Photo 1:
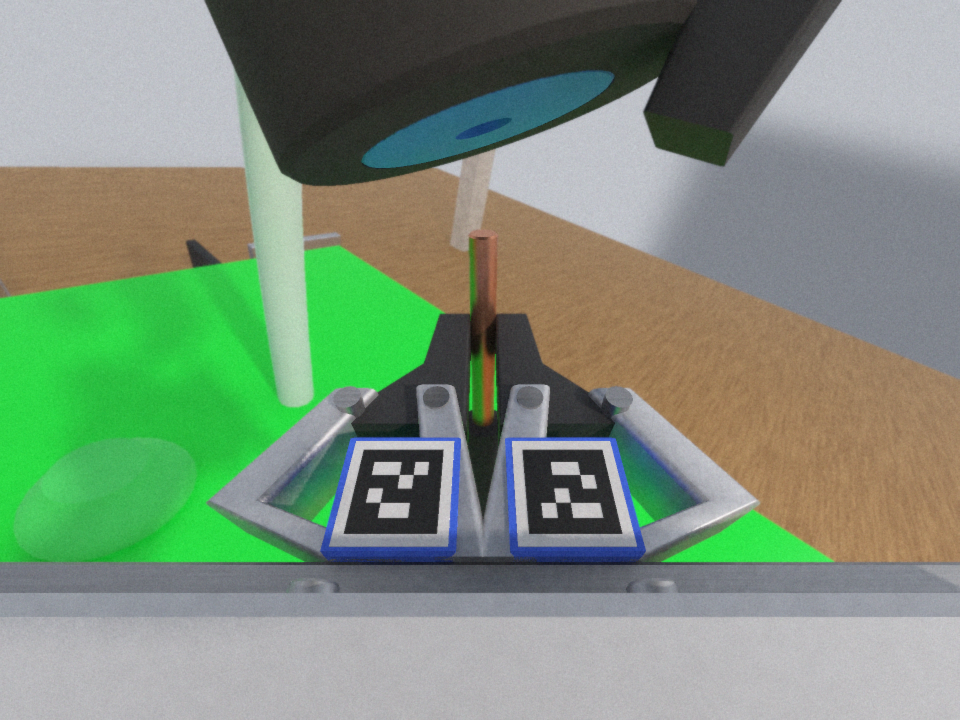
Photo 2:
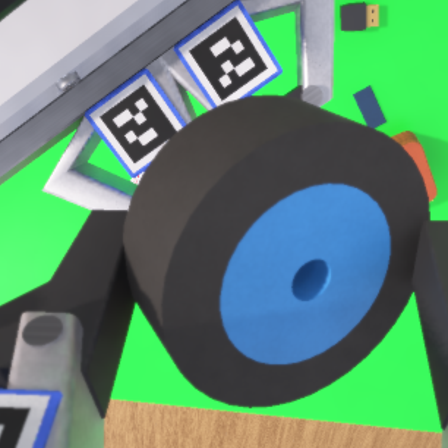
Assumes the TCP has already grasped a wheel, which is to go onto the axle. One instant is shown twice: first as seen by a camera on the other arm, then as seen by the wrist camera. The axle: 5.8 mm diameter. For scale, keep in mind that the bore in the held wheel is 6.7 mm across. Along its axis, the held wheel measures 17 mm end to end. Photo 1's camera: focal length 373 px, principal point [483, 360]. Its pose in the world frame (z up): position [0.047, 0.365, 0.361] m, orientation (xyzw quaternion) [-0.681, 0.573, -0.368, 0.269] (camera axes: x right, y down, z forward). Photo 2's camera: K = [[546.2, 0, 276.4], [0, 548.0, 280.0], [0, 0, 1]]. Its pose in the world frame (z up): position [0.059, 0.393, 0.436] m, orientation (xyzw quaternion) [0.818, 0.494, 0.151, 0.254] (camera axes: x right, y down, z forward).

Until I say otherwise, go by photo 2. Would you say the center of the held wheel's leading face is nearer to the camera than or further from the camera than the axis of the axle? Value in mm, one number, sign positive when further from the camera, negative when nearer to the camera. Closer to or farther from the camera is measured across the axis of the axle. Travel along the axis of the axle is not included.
-24
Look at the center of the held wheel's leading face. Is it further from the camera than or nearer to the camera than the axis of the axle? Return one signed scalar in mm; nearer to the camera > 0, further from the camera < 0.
24
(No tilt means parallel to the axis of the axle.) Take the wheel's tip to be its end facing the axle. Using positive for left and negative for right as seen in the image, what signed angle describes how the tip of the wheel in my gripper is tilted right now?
18°
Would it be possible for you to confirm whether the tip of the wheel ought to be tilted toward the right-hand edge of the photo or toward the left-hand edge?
It ought to be tilted toward the right-hand edge.
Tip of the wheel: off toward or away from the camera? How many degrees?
Toward, 9°
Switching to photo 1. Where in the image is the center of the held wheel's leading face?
[483, 129]
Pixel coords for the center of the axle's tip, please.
[483, 233]
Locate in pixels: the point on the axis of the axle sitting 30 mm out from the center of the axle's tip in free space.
[483, 29]
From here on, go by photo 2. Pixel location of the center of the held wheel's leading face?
[254, 232]
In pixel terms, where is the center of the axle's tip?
[304, 279]
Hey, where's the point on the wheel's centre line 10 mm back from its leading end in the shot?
[285, 258]
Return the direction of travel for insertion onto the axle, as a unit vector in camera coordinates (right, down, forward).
[-0.17, -0.48, 0.86]
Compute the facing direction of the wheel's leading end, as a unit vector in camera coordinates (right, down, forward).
[-0.50, -0.45, 0.74]
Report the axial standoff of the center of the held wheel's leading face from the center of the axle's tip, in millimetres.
19
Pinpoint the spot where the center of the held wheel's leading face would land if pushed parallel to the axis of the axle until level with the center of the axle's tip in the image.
[241, 193]
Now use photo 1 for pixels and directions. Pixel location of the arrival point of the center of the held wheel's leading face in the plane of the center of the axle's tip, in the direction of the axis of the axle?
[483, 285]
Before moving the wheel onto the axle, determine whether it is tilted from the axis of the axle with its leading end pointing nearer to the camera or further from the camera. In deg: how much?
13° nearer
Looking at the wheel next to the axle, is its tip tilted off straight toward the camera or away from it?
Its tip is tilted off toward the camera.
